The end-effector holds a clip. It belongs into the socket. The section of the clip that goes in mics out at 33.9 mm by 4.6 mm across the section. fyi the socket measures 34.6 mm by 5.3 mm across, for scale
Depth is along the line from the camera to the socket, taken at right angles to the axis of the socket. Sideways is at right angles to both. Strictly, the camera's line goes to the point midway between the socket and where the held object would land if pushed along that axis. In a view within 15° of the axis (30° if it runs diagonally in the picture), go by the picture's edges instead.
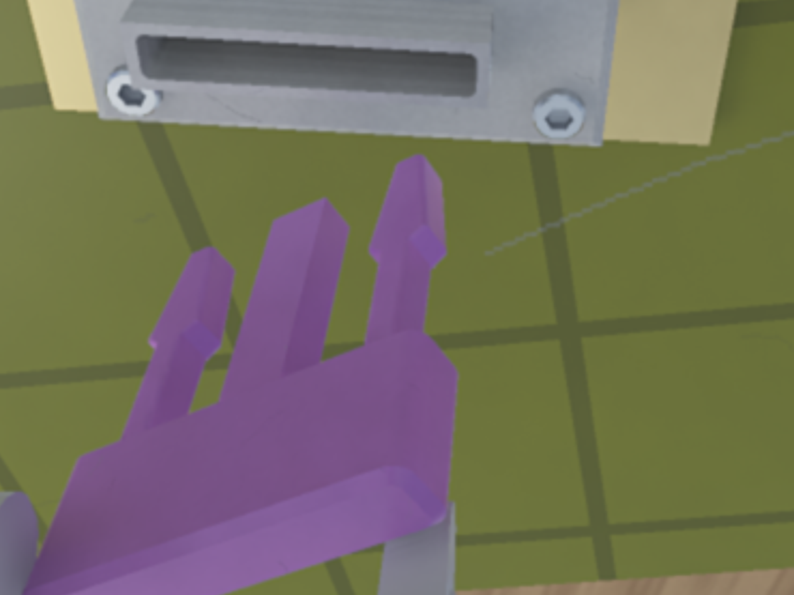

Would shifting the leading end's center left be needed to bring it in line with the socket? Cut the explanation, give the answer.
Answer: yes
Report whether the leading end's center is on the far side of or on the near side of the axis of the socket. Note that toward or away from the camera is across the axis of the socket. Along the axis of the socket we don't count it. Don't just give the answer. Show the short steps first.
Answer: Leading end at [312, 220], socket at [308, 66]
Gap along the axis ≈ 4.6 mm
Pushed straight in, it lands at [319, 195]
Its miss has a component of 120.4 px to the far side
Scale that way ≈ 7.57 px/mm
Offset = 120.4 / 7.57 = 15.9 mm
Answer: far side
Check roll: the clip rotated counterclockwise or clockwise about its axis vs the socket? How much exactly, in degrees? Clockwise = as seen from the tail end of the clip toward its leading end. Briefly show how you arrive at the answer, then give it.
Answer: Across its leading end, its midline runs from [300, 206] to [324, 235]
Matched to the socket, that would run from [311, 204] to [313, 237]
So it's rolled about 31° counterclockwise
Answer: 31° counterclockwise
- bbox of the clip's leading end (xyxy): [187, 152, 443, 282]
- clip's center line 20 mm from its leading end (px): [278, 352]
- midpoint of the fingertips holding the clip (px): [215, 510]
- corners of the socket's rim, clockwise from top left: [133, 34], [477, 53], [476, 98], [142, 79]
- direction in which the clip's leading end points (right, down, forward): [0.01, -0.63, 0.78]
